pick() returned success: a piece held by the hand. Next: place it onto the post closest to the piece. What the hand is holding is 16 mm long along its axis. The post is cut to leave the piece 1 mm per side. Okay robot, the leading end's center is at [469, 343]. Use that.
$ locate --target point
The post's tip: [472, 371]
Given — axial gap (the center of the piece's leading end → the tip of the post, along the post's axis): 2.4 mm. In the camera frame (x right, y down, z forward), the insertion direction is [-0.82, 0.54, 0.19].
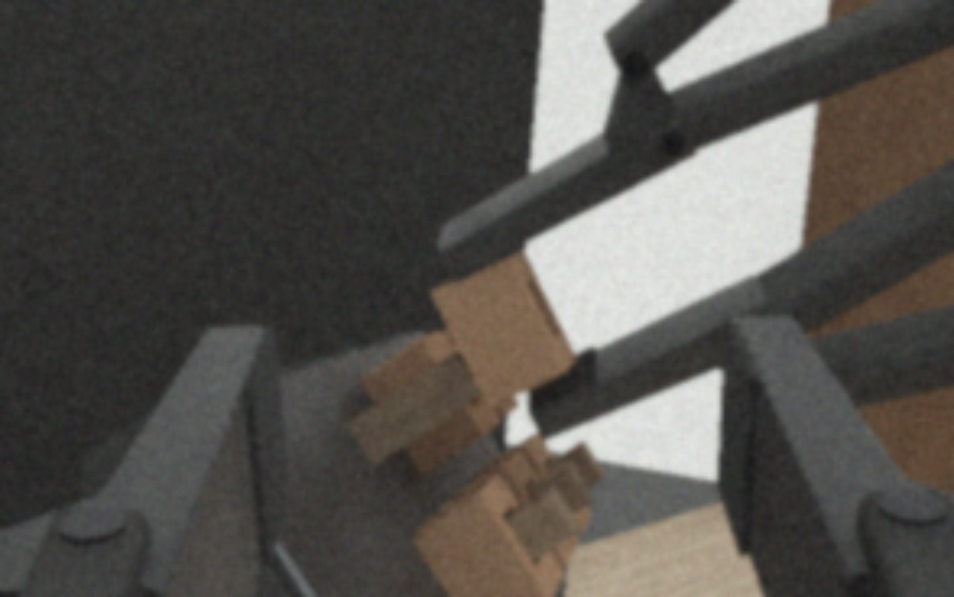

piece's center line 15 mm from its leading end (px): [537, 310]
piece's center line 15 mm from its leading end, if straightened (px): [533, 301]
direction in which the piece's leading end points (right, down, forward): [-0.88, 0.43, 0.19]
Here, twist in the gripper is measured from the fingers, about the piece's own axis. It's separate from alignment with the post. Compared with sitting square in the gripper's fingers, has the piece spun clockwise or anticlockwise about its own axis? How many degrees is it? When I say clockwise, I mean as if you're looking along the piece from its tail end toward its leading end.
clockwise, 16 degrees
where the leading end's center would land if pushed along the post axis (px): [459, 350]
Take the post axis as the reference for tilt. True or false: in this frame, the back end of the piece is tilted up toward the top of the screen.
False
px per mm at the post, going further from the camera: 1.0
